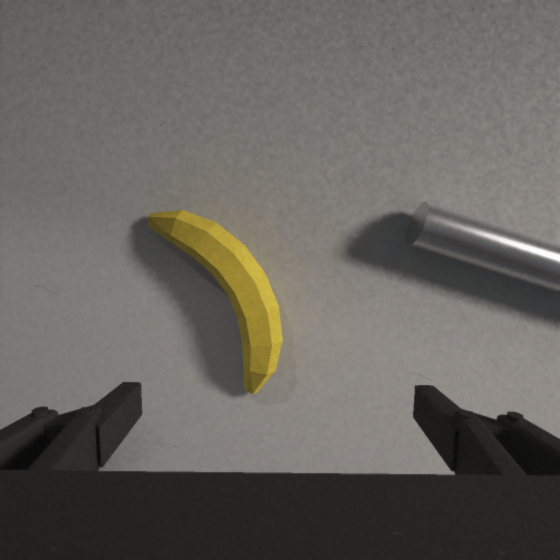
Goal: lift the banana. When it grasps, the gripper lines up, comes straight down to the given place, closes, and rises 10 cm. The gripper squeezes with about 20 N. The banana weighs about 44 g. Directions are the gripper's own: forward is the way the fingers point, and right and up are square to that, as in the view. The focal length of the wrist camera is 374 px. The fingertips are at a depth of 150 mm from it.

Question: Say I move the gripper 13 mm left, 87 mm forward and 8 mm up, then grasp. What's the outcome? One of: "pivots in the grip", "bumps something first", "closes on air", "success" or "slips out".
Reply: success

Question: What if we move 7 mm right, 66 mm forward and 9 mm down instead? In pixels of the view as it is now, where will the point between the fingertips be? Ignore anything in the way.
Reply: (290, 363)

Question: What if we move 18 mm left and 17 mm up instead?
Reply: (233, 358)
